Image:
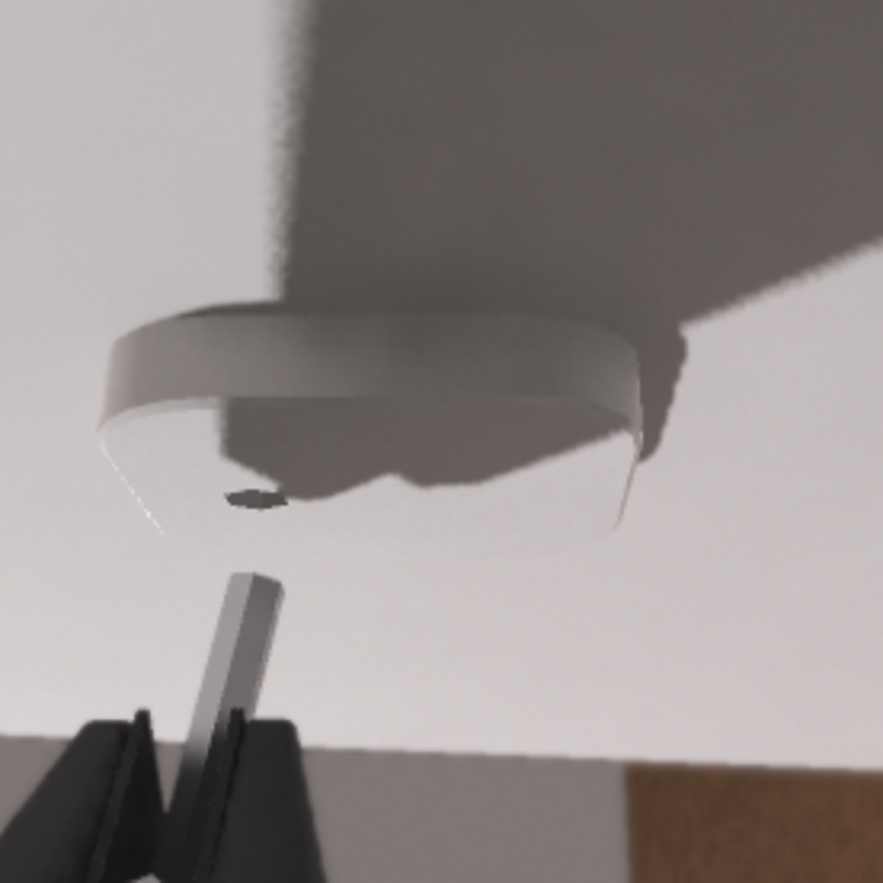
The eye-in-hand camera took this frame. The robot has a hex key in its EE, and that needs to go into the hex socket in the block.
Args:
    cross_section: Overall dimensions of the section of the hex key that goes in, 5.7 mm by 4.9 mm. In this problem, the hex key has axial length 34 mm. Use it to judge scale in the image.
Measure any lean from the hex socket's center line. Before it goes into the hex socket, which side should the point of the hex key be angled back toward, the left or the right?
It should be angled back toward the left.
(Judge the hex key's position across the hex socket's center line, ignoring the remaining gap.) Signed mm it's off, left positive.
-1 mm
